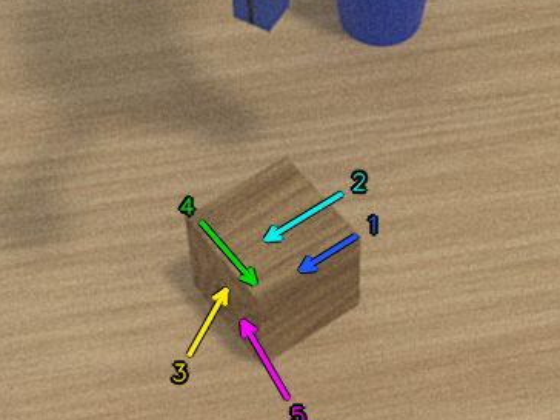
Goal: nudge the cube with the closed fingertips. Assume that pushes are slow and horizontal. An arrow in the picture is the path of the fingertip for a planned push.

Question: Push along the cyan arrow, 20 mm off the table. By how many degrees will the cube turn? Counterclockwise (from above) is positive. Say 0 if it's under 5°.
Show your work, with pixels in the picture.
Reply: The push goes from [340, 194] to [266, 239].
In the picture, it goes mostly left.
The center of mass is at [274, 261]. Projected to the push's height, it's at [275, 274].
The push's line passes above the center of mass.
Pushing left, above the center of mass, turns it counterclockwise.
Answer: 28
